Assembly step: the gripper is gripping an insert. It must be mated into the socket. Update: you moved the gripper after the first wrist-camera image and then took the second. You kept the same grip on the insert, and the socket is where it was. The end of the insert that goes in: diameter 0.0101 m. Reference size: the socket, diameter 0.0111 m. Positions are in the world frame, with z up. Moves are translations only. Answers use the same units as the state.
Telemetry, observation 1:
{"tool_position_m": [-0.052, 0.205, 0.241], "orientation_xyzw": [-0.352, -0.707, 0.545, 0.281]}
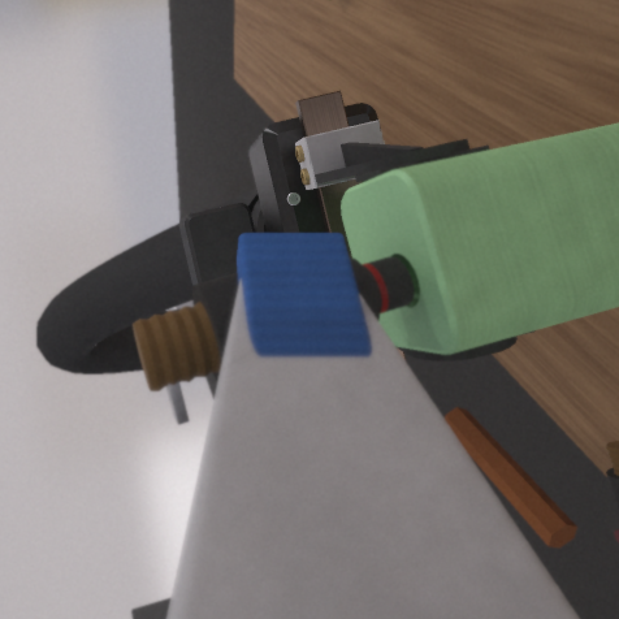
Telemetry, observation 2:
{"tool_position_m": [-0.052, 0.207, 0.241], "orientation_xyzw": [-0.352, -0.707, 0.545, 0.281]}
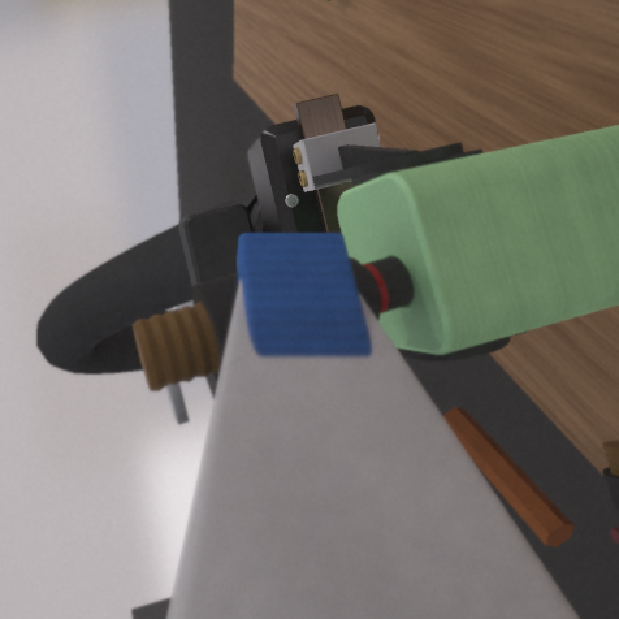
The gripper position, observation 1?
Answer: [-0.052, 0.205, 0.241]
